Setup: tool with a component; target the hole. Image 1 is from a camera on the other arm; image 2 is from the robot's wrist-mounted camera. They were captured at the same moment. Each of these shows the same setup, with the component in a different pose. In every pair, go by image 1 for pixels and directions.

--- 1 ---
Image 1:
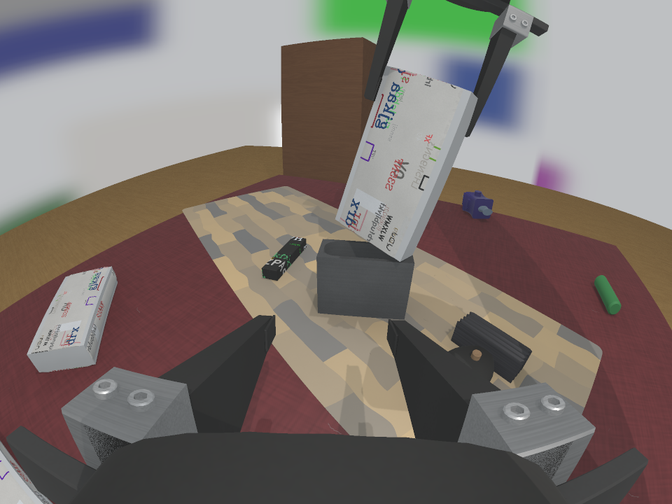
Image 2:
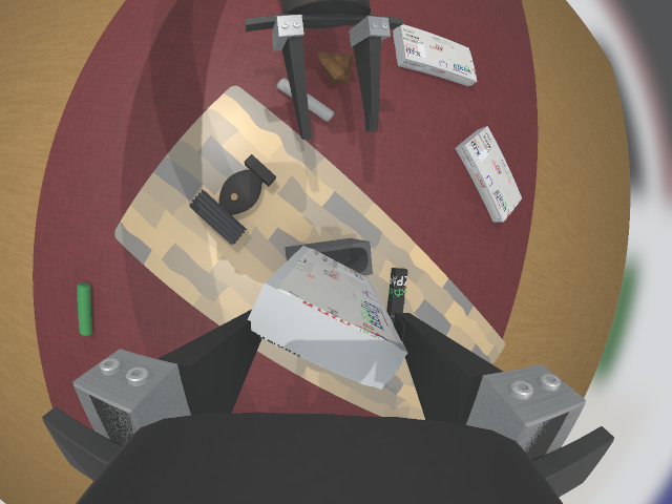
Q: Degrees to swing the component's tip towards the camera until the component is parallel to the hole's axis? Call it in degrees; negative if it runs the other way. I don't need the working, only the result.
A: 0
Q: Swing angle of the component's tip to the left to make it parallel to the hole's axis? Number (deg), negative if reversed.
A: -16
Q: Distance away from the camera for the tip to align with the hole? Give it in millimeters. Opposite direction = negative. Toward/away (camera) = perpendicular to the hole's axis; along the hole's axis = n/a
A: -6.6
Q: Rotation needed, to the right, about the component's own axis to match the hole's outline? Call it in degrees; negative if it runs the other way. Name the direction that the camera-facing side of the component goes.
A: 34
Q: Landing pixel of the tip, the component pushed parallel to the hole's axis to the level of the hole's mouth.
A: (371, 246)
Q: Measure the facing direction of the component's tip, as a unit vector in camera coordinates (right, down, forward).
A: [-0.28, 0.83, 0.49]

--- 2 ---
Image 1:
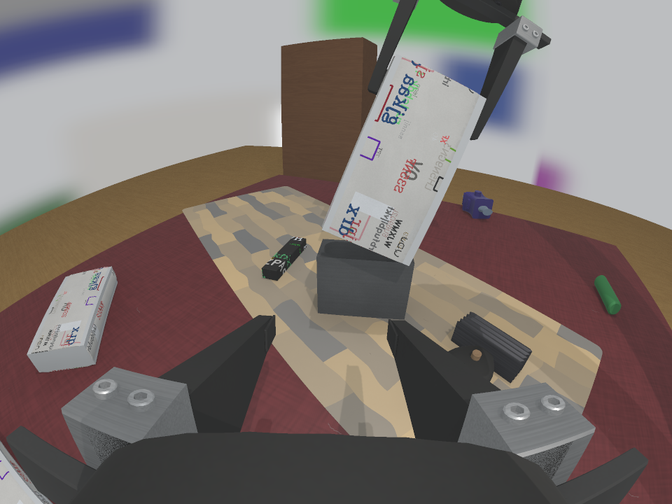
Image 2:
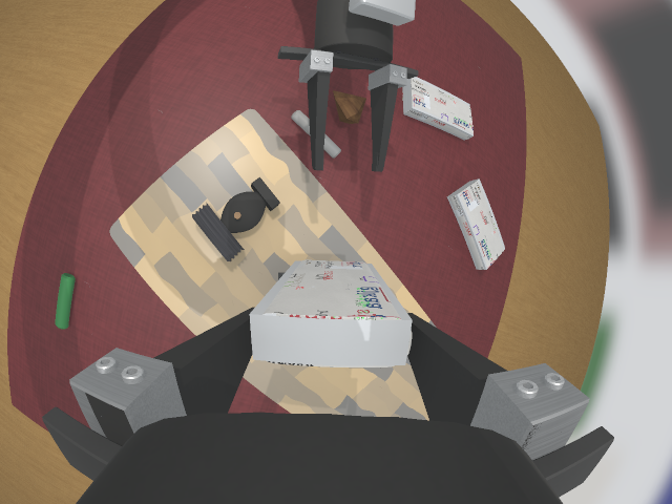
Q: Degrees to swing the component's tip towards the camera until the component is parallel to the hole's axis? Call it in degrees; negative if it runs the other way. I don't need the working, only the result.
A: -9
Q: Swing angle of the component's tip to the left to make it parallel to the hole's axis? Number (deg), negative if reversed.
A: -20
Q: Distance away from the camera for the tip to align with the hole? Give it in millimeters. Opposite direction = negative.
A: 17.3
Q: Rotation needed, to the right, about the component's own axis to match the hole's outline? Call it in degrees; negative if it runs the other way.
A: 0
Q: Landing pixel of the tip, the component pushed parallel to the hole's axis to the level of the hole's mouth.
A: (364, 261)
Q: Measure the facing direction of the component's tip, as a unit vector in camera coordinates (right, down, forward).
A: [-0.37, 0.86, 0.34]

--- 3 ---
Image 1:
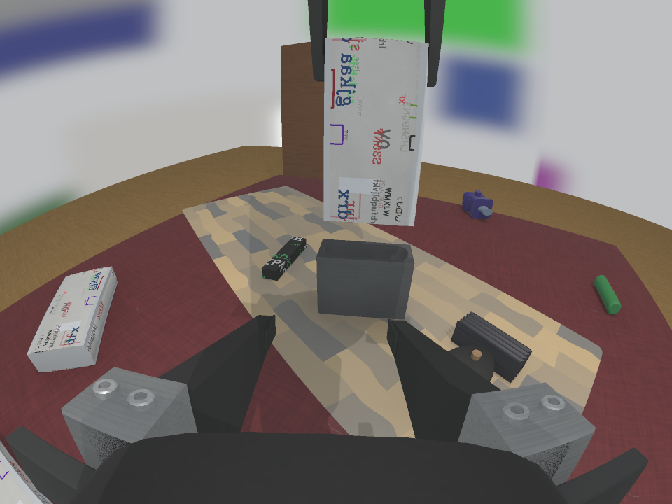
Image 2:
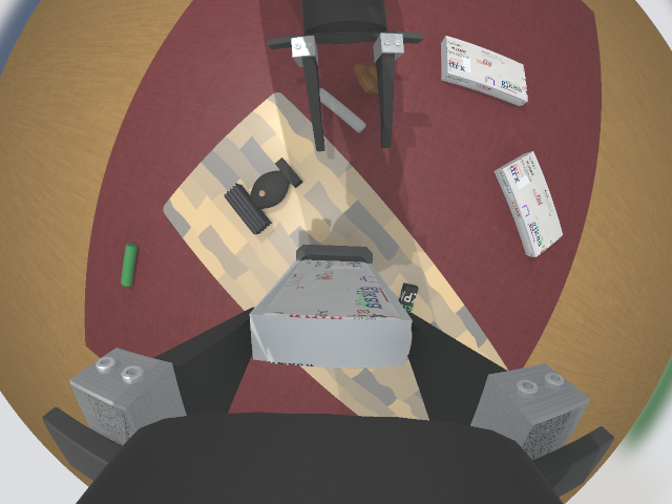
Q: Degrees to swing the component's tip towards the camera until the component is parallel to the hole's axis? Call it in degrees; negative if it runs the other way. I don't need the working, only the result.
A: 0
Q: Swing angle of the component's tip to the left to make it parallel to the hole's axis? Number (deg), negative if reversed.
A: 0
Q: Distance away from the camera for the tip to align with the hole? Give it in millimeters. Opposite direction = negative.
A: 0.0
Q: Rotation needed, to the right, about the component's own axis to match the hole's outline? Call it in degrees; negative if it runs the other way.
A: 0
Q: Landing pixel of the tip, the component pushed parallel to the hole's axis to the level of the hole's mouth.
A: (366, 250)
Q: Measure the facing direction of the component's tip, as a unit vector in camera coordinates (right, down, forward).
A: [-0.02, 0.88, 0.48]

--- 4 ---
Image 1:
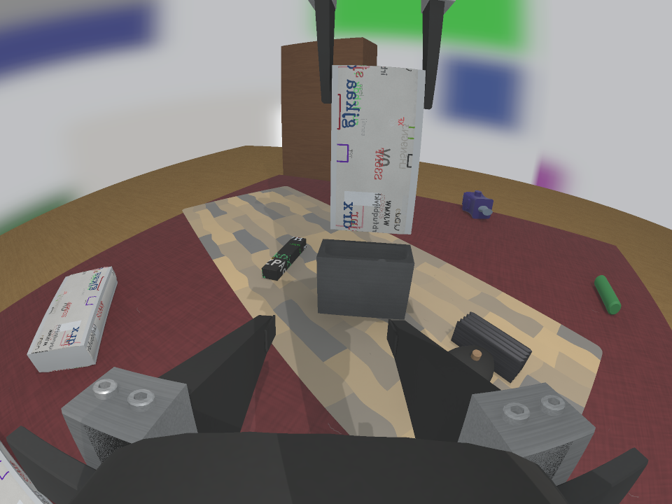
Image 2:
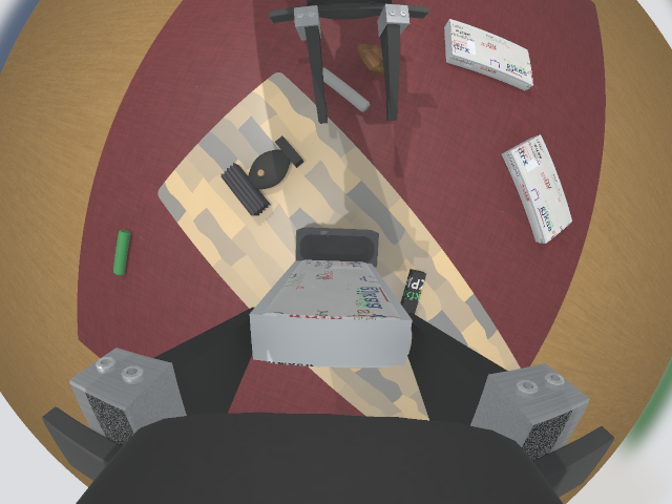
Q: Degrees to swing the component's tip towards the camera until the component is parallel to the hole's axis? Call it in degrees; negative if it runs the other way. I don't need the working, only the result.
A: 0
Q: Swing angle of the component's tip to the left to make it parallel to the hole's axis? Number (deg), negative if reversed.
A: 0
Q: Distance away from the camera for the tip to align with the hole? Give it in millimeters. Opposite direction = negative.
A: -19.7
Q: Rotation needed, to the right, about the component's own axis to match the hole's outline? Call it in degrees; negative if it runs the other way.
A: 0
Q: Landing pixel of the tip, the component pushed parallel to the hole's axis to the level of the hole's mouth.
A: (369, 239)
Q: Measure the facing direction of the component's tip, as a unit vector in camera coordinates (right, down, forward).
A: [-0.02, 0.88, 0.48]

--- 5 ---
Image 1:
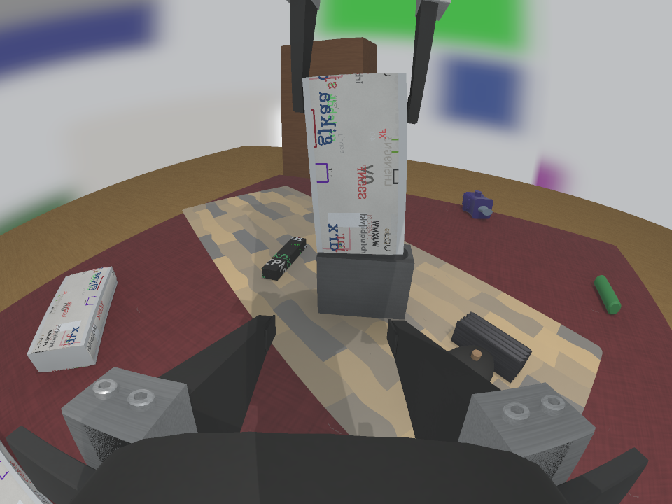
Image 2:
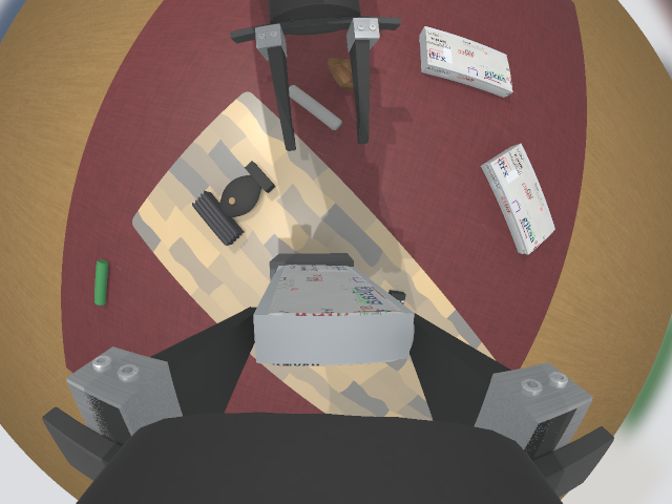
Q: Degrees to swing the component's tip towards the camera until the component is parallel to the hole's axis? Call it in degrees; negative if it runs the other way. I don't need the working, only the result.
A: 1
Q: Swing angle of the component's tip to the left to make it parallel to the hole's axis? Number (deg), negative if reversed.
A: 4
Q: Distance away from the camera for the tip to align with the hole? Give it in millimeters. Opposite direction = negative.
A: 0.9
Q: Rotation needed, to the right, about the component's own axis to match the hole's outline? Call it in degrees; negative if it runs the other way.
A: 2
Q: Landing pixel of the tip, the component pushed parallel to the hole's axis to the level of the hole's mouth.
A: (359, 250)
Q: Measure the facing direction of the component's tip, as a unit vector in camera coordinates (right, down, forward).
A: [0.06, 0.87, 0.48]
